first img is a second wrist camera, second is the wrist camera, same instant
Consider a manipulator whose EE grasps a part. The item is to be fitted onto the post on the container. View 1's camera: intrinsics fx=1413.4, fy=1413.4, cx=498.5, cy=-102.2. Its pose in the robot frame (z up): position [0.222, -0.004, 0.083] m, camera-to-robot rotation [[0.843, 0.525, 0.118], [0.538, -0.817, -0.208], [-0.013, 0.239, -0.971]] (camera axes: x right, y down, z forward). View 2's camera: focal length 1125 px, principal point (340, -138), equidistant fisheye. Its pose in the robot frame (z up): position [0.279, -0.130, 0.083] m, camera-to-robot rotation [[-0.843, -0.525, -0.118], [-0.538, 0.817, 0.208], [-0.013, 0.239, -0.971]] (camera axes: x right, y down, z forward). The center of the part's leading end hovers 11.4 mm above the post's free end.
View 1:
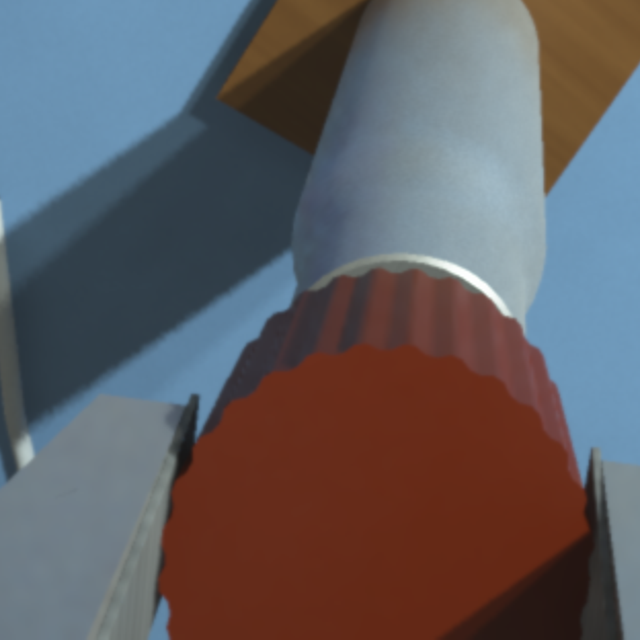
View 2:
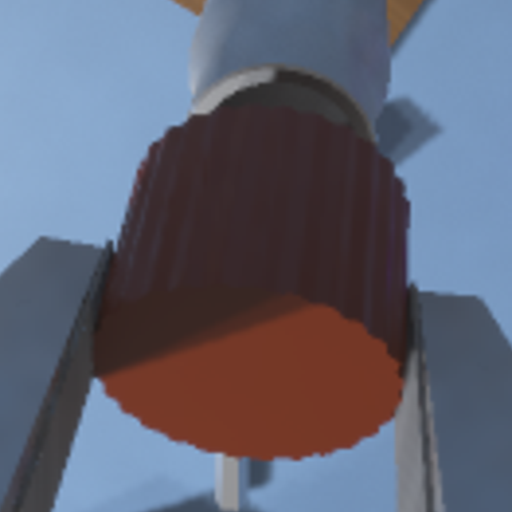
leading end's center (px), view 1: (390, 444)
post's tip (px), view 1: (401, 369)
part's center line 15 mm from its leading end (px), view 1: (382, 515)
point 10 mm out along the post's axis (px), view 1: (391, 435)
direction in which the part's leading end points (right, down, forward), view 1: [-0.04, 0.03, 1.00]
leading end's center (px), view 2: (271, 206)
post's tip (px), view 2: (278, 155)
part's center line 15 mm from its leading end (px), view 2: (254, 315)
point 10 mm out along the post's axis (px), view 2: (272, 198)
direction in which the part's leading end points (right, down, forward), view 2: [0.06, -0.49, 0.87]
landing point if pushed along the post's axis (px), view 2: (278, 155)
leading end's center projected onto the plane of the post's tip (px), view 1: (401, 368)

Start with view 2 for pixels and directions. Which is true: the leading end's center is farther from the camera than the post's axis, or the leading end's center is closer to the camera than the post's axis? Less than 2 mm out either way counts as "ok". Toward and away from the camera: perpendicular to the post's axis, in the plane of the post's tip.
ok

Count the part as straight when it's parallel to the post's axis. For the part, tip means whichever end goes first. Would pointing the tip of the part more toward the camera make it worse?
Yes

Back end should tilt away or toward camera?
toward

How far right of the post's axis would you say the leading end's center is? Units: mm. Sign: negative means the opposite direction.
0

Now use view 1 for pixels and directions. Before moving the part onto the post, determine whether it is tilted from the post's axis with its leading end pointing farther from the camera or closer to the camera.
farther

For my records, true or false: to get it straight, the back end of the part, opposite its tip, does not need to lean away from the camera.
False
